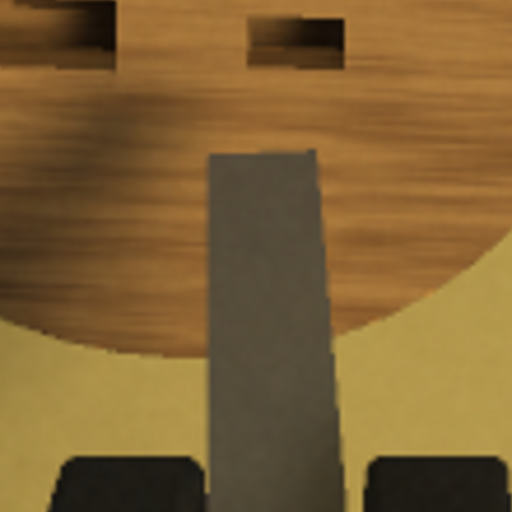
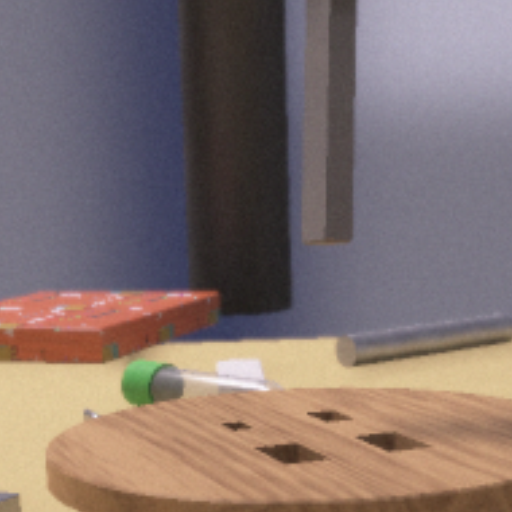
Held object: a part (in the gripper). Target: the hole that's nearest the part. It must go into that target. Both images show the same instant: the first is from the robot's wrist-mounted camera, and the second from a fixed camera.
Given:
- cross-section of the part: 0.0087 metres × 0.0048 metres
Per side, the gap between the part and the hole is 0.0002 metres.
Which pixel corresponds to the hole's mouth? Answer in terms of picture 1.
(295, 43)
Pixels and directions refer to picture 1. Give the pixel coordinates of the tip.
(262, 175)
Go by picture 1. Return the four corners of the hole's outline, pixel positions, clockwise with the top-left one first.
(246, 15), (345, 19), (344, 70), (246, 66)
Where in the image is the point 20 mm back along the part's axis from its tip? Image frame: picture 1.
(268, 318)
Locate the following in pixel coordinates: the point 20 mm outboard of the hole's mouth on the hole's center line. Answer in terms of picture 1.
(278, 132)
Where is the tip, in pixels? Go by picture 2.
(326, 243)
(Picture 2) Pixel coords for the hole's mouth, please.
(329, 416)
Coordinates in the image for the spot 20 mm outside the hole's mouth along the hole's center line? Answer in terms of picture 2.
(326, 295)
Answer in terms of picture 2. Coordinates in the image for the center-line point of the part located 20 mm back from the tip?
(328, 119)
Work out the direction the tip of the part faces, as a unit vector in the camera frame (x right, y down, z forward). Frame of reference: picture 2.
[-0.02, 1.00, 0.00]
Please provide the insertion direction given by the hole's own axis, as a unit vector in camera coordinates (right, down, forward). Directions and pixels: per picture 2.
[0.03, 0.99, 0.13]
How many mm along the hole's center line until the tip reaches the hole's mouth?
28.4 mm
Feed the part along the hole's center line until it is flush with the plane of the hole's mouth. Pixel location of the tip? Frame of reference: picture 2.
(331, 416)
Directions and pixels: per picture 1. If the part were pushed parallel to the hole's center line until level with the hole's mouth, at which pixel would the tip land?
(289, 42)
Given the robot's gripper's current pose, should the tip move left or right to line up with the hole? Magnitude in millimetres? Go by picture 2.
0.2 mm left
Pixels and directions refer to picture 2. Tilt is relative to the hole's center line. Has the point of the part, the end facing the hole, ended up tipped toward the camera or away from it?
Toward the camera
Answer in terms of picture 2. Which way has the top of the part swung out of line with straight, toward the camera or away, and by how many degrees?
Away from the camera, 8°
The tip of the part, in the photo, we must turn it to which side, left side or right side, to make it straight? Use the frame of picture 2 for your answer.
right
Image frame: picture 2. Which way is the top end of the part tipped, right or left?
It's tipped right.
